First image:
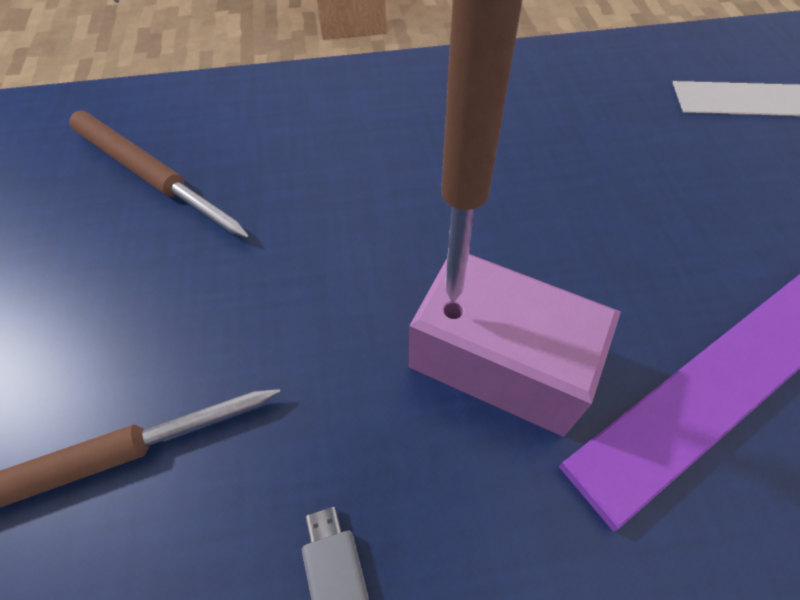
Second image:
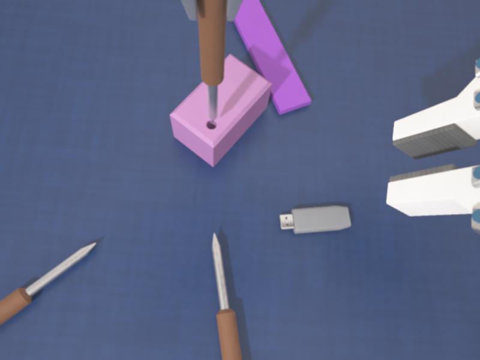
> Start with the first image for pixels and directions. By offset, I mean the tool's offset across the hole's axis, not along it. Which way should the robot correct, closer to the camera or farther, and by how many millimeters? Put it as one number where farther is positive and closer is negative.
+1.0 mm
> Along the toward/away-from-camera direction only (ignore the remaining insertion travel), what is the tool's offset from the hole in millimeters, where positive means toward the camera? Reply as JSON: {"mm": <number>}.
{"mm": 1.0}
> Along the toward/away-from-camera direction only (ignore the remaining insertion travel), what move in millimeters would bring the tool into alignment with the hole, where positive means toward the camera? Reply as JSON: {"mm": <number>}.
{"mm": -1.0}
